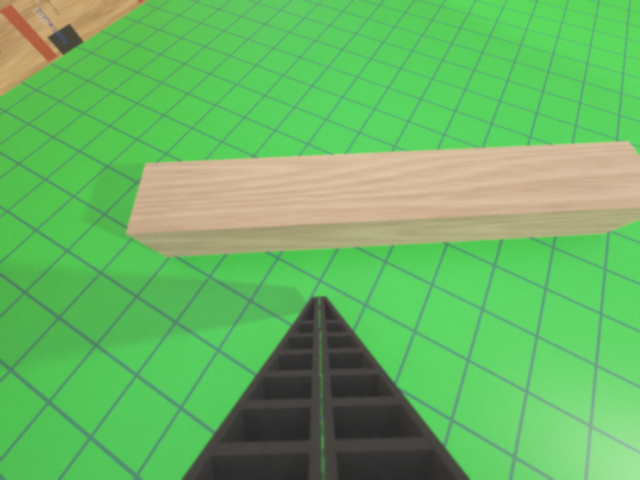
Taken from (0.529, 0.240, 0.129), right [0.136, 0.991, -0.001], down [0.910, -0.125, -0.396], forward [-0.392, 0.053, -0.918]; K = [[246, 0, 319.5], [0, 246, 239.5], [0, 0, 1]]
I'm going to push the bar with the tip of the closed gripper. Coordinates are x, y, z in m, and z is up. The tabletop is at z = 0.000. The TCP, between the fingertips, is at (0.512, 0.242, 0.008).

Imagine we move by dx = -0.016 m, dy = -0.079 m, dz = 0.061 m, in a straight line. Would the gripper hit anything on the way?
No.
